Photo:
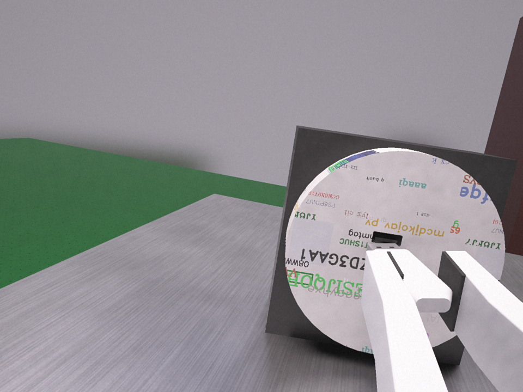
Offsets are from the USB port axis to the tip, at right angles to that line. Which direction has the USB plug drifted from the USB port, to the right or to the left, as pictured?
It has drifted to the left.

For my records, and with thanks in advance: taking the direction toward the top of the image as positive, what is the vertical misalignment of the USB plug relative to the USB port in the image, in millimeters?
-4 mm

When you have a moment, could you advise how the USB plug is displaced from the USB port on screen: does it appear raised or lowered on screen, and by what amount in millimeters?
Lowered, 4 mm

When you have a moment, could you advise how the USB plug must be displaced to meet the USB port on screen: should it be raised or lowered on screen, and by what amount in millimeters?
Raised, 4 mm

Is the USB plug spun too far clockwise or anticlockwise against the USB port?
anticlockwise

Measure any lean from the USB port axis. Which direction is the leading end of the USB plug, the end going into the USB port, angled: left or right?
left

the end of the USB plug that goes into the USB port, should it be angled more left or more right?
right
